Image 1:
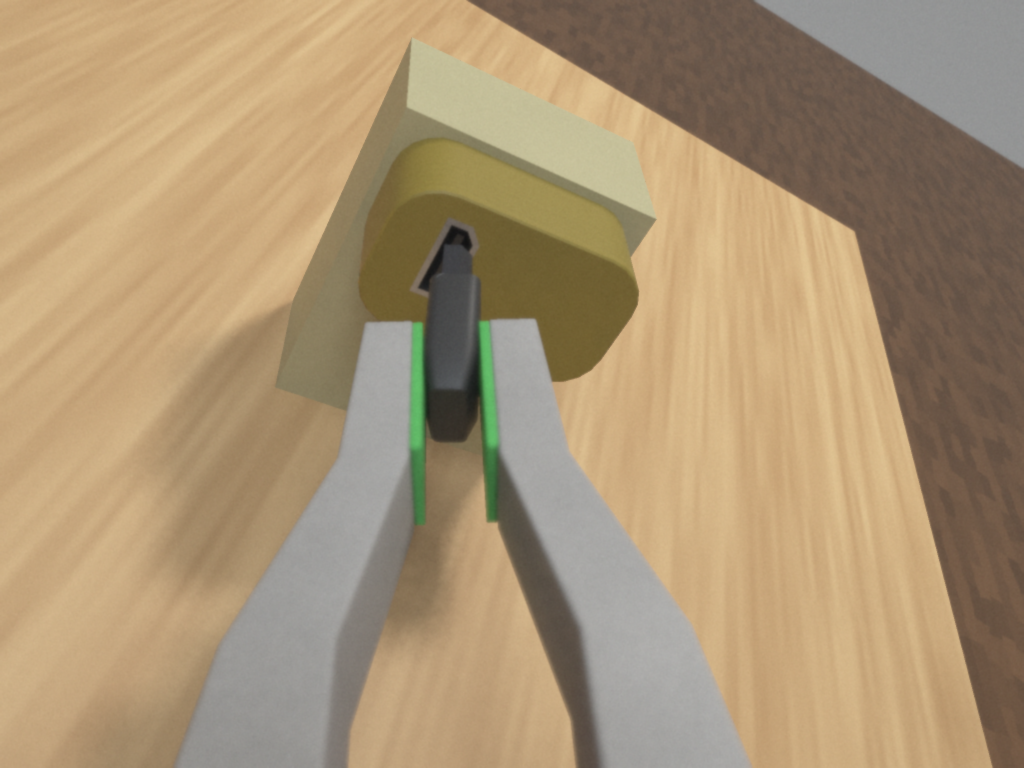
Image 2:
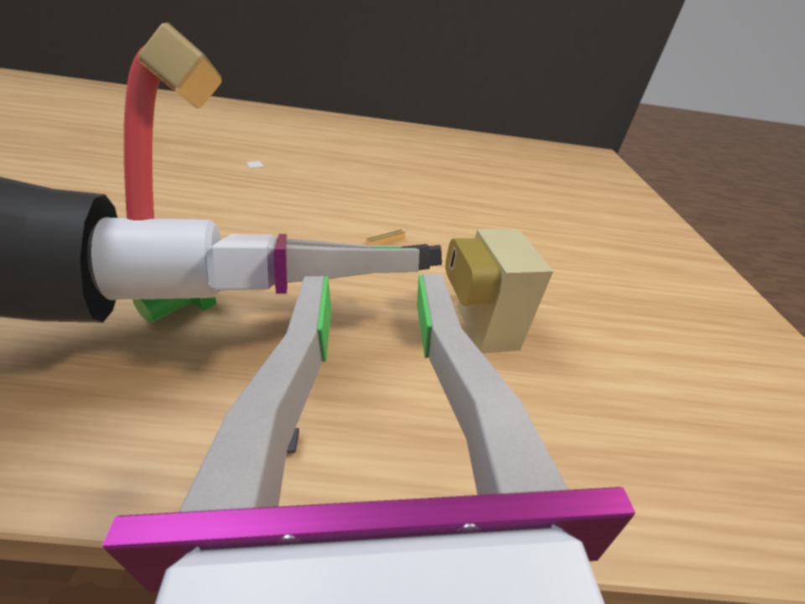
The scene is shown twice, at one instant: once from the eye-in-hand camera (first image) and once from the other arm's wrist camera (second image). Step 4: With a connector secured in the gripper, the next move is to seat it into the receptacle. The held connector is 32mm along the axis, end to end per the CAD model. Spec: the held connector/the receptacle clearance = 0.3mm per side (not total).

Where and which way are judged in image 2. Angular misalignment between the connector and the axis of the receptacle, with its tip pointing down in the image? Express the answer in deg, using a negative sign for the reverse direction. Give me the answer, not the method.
-5

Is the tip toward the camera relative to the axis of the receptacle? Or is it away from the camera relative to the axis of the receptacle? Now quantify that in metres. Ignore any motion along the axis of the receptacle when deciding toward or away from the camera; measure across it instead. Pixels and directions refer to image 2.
0.0025 m toward

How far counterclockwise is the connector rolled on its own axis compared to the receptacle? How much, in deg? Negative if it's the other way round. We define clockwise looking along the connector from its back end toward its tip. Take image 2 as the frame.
+26

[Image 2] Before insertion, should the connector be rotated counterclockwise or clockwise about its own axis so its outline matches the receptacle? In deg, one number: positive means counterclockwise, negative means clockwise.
-26

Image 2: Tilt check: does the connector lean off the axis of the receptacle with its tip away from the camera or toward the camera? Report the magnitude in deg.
4° toward
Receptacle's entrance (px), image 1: (447, 262)
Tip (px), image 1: (459, 277)
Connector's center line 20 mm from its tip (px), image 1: (452, 360)
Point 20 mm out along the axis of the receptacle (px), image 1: (447, 330)
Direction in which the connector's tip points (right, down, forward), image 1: [0.01, -0.71, 0.70]
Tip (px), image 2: (441, 255)
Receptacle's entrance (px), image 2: (453, 259)
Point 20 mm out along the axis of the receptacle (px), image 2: (425, 259)
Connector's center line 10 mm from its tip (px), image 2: (427, 256)
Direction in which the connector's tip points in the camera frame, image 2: [0.98, -0.12, 0.16]
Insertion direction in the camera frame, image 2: [0.97, -0.05, 0.24]
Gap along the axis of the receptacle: 0.0097 m
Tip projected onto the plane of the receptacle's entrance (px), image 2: (454, 254)
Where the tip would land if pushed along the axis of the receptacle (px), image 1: (458, 246)
